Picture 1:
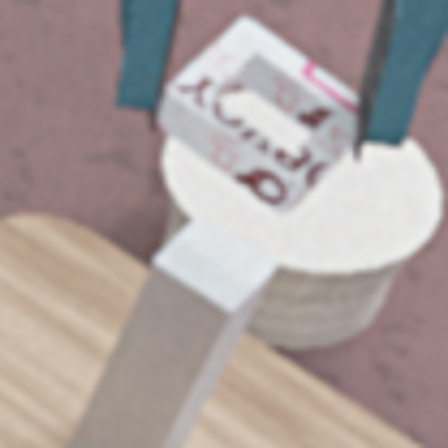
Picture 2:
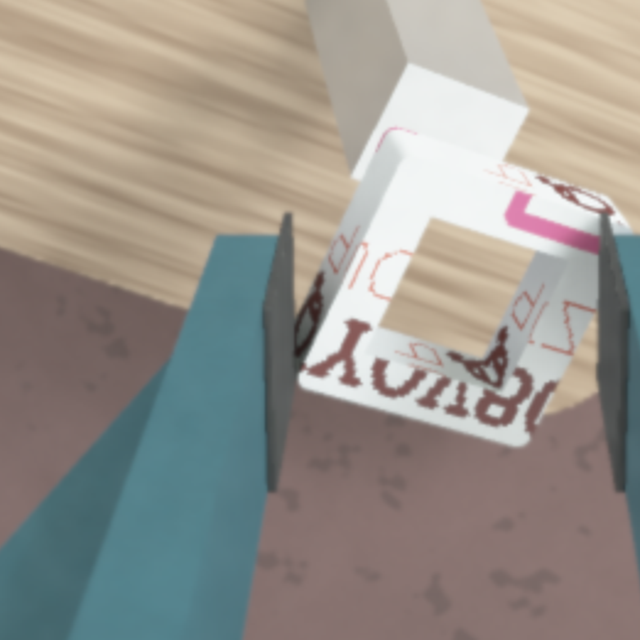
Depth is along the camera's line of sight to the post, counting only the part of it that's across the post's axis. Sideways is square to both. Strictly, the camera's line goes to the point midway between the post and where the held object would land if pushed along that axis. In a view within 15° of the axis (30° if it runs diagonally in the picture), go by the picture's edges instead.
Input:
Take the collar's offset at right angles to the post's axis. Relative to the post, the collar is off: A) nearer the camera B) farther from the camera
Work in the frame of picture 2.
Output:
A

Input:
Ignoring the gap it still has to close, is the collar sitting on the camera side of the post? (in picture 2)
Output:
Yes

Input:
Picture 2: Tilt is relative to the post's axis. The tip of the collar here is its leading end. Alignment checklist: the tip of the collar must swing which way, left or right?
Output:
right

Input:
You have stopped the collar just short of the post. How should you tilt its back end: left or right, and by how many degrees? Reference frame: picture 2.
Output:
Left, 6°

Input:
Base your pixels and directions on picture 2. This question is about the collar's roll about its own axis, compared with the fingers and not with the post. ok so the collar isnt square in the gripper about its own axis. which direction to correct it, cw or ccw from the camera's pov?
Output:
ccw

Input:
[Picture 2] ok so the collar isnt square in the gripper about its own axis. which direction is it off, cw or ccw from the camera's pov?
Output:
cw

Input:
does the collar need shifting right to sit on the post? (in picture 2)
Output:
yes

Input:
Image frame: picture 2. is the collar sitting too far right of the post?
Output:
no

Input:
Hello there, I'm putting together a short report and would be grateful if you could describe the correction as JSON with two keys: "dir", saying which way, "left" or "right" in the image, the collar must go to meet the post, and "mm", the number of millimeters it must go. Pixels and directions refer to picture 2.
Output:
{"dir": "right", "mm": 3}
